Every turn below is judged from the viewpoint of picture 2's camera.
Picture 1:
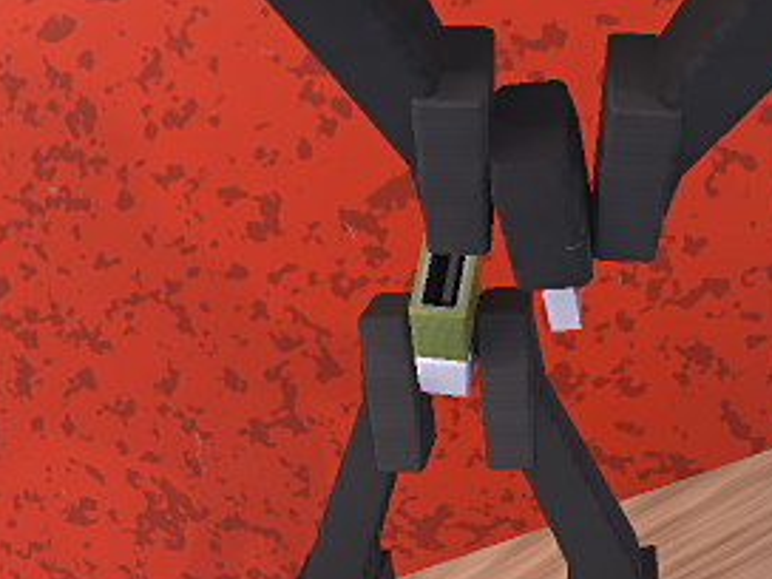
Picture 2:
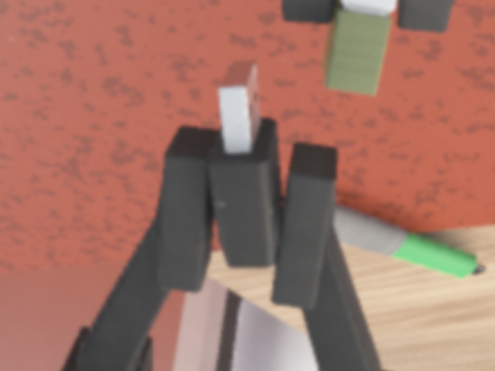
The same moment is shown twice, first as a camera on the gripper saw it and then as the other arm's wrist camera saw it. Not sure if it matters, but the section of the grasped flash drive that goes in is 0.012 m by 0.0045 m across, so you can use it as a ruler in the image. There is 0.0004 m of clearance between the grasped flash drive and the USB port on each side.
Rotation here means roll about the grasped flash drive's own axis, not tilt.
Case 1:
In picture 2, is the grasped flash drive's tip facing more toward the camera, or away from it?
toward
